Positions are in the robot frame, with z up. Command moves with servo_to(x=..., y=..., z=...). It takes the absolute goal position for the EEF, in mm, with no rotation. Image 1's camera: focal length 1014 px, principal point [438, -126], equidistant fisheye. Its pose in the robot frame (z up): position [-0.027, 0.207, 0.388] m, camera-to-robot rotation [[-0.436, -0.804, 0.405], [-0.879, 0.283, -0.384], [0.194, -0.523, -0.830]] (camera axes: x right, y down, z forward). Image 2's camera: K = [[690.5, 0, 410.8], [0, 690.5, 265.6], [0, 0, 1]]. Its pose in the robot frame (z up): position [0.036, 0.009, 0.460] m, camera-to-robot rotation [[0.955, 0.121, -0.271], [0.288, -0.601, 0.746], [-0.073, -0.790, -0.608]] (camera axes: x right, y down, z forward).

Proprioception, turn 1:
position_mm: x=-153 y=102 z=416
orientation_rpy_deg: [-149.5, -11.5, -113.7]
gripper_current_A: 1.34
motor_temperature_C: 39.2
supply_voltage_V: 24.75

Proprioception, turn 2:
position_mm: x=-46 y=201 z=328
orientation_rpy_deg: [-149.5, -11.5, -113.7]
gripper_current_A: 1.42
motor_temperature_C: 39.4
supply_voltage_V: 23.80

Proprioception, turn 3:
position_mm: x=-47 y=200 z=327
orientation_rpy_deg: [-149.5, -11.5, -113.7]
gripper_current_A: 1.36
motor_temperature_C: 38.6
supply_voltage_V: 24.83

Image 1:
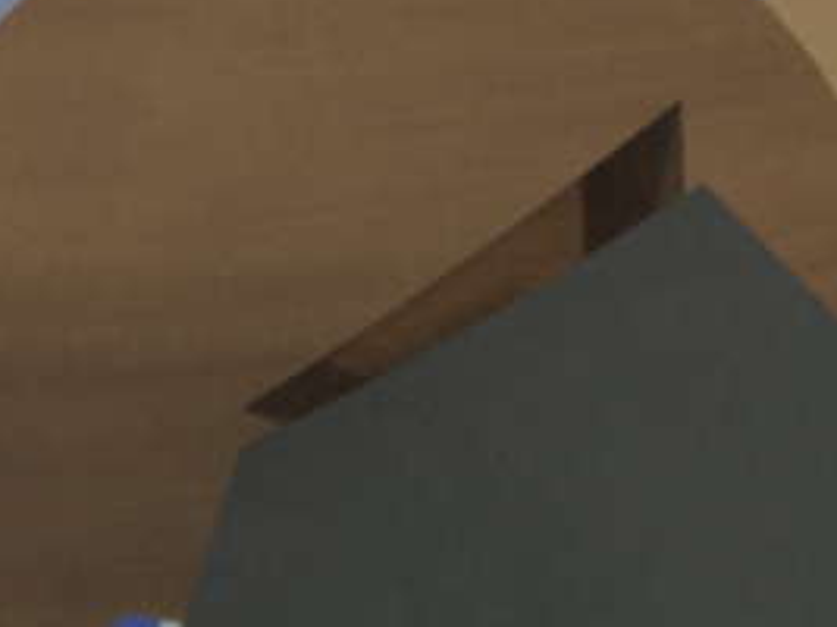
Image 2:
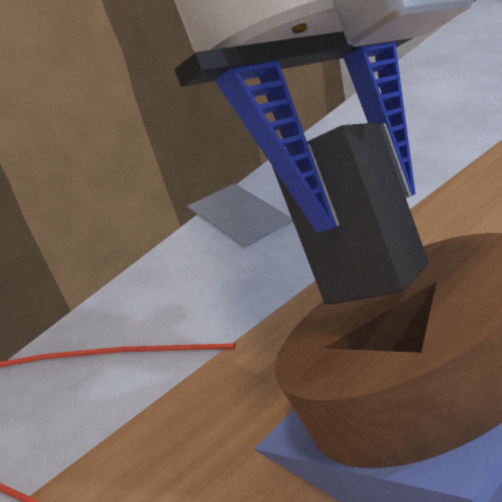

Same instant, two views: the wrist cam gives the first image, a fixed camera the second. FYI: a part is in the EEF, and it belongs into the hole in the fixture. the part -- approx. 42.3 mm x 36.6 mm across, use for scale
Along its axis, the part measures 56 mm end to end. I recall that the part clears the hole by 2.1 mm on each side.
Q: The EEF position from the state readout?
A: x=-47 y=200 z=327
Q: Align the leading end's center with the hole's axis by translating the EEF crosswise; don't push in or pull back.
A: servo_to(x=-48, y=195, z=327)
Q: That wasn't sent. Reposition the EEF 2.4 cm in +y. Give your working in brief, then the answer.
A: Now at x=-47 y=200 z=327
Move by x=0 y=24 z=0
x: -47 + 0 = -47
y: 200 + 24 = 224
z: 327 + 0 = 327
Final answer: servo_to(x=-47, y=224, z=327)
